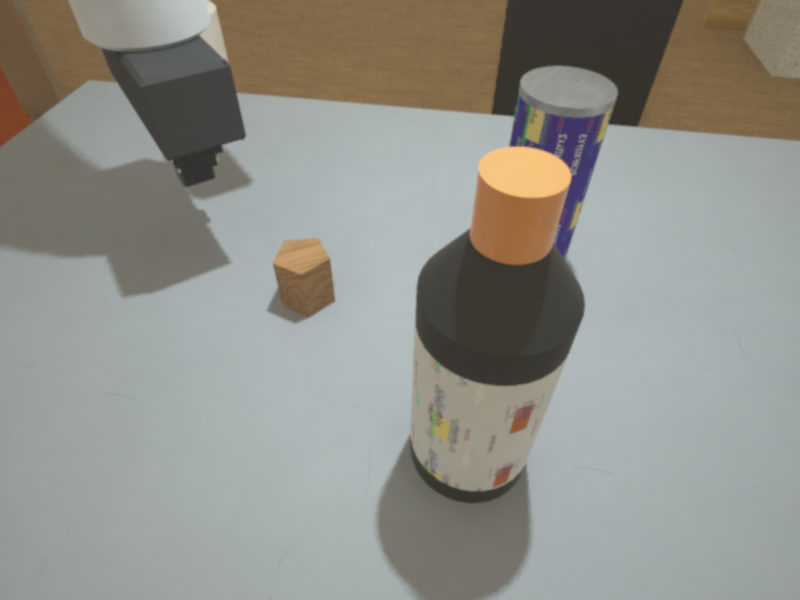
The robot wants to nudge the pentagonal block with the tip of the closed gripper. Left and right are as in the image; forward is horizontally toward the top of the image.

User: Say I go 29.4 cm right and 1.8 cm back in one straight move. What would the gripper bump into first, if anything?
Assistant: The can
